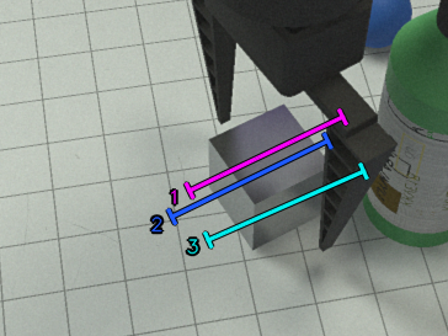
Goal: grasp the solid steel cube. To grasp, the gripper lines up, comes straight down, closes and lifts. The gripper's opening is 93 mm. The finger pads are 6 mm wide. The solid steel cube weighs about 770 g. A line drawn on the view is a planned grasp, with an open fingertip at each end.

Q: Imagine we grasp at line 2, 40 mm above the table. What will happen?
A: It's held firmly, and lifts cleanly.
